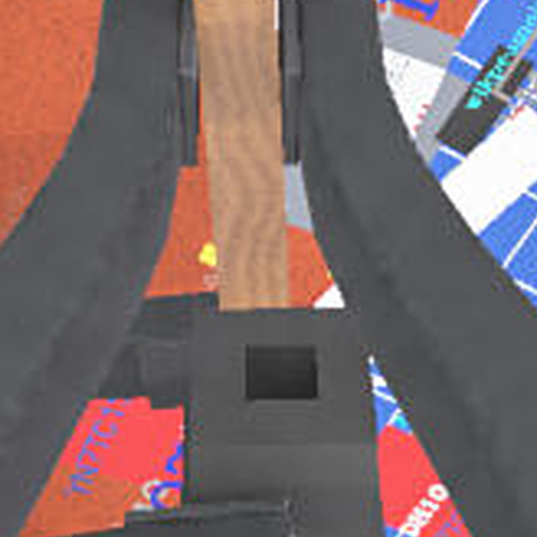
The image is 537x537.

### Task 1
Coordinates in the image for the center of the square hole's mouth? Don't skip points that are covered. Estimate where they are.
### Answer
(281, 372)
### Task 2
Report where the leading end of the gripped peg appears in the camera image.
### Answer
(254, 283)
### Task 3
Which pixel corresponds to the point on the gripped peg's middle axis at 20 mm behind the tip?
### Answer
(245, 137)
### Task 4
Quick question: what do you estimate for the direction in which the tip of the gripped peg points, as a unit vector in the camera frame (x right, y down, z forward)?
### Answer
[0.05, 0.83, 0.55]
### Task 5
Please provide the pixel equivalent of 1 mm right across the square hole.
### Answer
9.0
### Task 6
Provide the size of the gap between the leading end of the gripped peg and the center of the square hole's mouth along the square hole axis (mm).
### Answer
11.6
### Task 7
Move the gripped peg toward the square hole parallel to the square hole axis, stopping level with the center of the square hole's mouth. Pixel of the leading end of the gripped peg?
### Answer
(254, 358)
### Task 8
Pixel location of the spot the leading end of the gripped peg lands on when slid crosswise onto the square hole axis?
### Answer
(282, 296)
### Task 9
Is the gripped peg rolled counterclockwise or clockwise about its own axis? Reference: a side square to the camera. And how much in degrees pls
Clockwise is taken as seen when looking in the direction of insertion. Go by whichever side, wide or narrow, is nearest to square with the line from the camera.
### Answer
2 degrees clockwise
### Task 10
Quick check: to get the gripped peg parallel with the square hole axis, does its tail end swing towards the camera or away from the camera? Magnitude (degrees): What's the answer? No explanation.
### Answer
1 degree towards
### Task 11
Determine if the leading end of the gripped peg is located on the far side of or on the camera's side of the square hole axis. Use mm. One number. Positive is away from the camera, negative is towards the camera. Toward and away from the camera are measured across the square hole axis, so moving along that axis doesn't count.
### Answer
1.9
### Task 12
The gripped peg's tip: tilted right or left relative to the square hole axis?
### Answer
Right
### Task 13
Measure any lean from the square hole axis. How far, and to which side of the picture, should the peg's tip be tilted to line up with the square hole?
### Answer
3° to the left
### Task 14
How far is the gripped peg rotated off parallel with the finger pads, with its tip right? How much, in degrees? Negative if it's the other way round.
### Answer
3
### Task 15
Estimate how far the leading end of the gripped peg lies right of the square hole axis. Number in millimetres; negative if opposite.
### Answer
-3.0
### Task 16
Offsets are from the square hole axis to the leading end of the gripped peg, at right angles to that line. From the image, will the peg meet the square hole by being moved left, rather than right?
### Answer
No
